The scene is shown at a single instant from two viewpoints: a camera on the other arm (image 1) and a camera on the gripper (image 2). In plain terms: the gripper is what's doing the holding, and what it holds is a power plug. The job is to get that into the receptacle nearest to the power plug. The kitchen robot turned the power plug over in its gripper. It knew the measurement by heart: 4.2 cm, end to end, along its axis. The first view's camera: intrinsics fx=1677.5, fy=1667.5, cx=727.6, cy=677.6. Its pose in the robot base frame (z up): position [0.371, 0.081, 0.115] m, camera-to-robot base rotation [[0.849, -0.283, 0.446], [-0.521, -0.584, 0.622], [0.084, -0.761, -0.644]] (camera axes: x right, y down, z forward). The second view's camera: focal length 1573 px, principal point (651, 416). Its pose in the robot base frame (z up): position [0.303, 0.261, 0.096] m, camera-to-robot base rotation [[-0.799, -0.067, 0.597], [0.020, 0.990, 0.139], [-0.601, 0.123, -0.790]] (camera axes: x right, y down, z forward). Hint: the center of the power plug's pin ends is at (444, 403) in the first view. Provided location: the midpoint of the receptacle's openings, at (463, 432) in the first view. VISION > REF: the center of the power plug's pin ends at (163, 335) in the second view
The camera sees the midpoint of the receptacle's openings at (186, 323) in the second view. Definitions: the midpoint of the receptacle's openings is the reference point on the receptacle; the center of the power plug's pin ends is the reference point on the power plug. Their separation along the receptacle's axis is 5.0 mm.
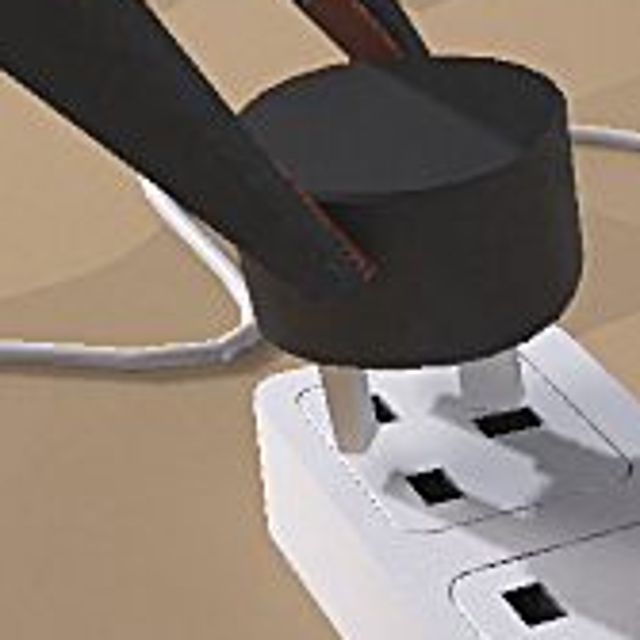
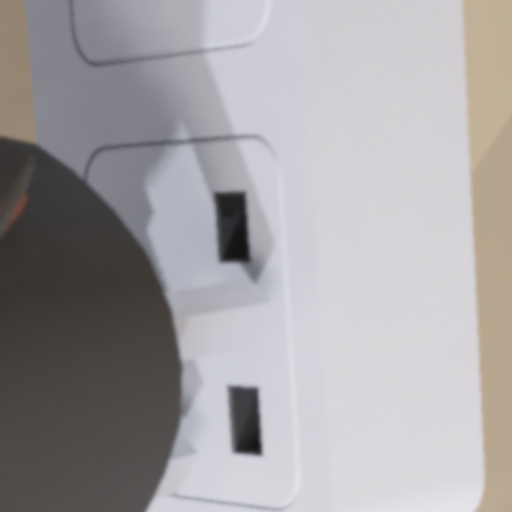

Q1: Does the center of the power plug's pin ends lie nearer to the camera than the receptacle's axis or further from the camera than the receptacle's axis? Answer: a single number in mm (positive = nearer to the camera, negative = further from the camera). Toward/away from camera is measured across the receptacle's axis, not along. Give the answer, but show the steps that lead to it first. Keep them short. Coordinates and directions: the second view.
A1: The second view: leading end at (163, 335), receptacle at (186, 323)
The first view: leading end at (444, 403), receptacle at (463, 432)
Let g be the gap along the axis, d the offset away from the second view's camera, and s the offset downward in the second view
s ≈ 1.2 mm
In the second view it looks 2.7 mm out along the axis: 0.81 g + 0.59 d = 2.7
In the first view it looks -2.6 mm across the axis (right is positive): 0.87 d - 0.49 s = -2.6
Solving: g = 5.0 mm, d = -2.3 mm
Final answer: 2.3
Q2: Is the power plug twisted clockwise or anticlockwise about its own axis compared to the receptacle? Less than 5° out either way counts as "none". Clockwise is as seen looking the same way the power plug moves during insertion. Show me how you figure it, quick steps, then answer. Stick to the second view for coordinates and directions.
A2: Across its leading end, its midline runs from (101, 273) to (227, 400)
Matched to the receptacle, that would run from (93, 335) to (237, 336)
So it's rolled about 39° clockwise
Final answer: clockwise
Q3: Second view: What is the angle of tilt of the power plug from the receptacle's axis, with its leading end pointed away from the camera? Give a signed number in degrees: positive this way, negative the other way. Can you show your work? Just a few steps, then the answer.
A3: Leading end at (163, 335)
20 mm back along its center line: (16, 362)
If it were straight, that would be at (0, 351)
The difference has a component of 12.5 px nearer to the camera
At about 5.29 px/mm, that's 12.5 / 5.29 = 2.4 mm
Its back end leans asin(2.4 / 20) = 7° that way, so its leading end points further from the camera
Final answer: 7
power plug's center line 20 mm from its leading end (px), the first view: (420, 277)
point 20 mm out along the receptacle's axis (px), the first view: (460, 309)
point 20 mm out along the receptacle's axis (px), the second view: (31, 337)
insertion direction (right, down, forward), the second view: [0.60, -0.12, 0.79]
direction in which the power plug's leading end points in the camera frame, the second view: [0.50, -0.18, 0.85]
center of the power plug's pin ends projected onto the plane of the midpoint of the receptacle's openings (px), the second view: (199, 332)
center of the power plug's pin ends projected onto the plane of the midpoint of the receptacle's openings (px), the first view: (445, 433)
